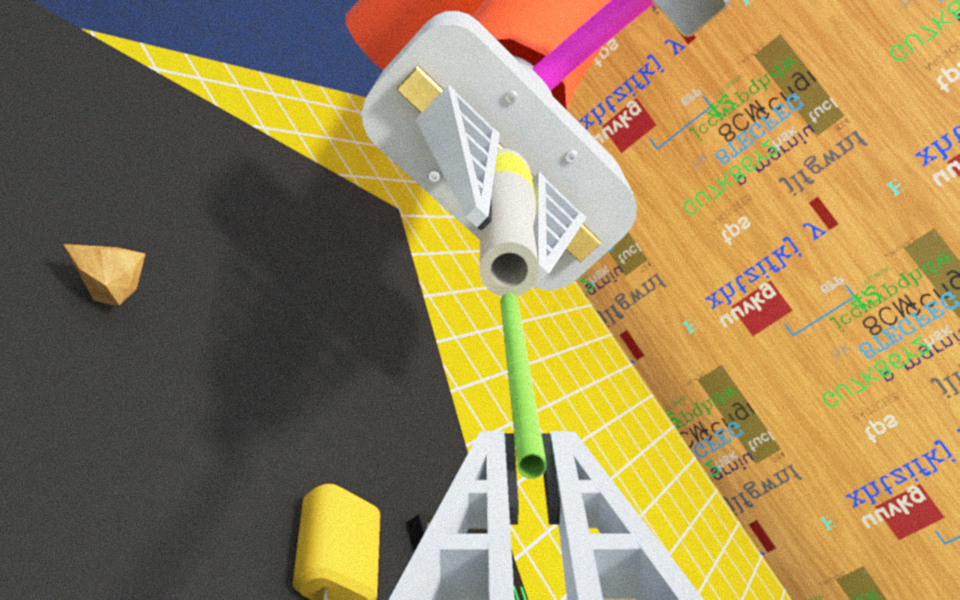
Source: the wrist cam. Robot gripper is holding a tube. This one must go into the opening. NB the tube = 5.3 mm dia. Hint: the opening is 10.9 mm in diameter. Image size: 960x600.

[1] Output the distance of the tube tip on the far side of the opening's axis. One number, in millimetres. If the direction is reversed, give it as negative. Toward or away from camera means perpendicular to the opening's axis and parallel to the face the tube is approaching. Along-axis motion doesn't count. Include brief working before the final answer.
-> Tip at (509,301), opening at (509,270)
Gap along the axis ≈ 0.5 mm
Pushed straight in, it lands at (508,300)
Its miss has a component of 30.8 px farther from the camera
Scale that way ≈ 3.13 px/mm
Offset = 30.8 / 3.13 = 9.8 mm
Answer: +9.8
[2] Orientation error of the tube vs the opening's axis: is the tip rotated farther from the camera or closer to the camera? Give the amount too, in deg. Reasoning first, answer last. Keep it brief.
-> Tip at (509,301)
50 mm back along its center line: (517,363)
If it were straight, that would be at (516,389)
The difference has a component of 24.4 px closer to the camera
At about 3.62 px/mm, that's 24.4 / 3.62 = 6.7 mm
Its back end leans asin(6.7 / 50) = 8° that way, so its tip points farther from the camera
Answer: farther, 8°
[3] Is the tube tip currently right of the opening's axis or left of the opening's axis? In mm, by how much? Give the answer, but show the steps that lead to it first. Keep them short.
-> Tip at (509,301), opening at (509,270)
Gap along the axis ≈ 0.5 mm
Pushed straight in, it lands at (508,300)
Its miss has a component of 2.9 px left
Scale that way ≈ 3.43 px/mm
Offset = 2.9 / 3.43 = 0.8 mm
Answer: left, 0.8 mm
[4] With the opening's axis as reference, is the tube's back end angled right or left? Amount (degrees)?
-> right, 1°
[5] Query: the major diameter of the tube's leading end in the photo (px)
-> 18 px
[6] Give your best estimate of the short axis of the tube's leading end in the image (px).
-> 17 px
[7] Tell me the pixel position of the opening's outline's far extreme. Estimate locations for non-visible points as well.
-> (510,287)
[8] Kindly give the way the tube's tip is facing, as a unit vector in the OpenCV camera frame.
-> [-0.01, -0.29, 0.96]
